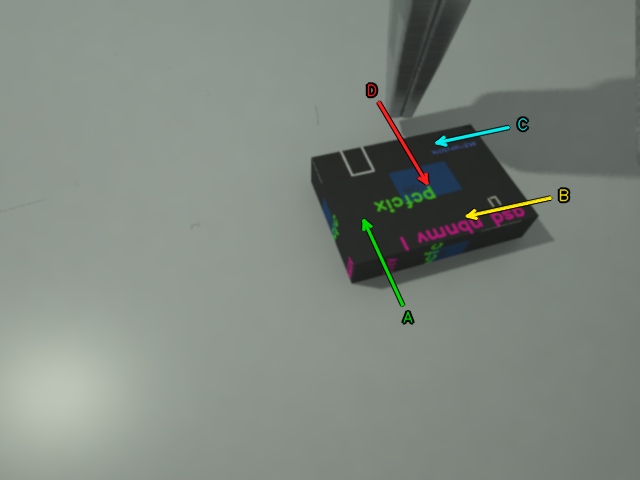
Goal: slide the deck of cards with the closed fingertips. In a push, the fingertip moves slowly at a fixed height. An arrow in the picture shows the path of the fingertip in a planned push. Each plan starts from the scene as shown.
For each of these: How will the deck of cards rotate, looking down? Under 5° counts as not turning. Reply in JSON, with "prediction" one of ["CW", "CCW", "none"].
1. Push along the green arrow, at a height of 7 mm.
{"prediction": "CW"}
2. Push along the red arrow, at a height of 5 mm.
{"prediction": "CW"}
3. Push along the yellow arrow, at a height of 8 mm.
{"prediction": "CW"}
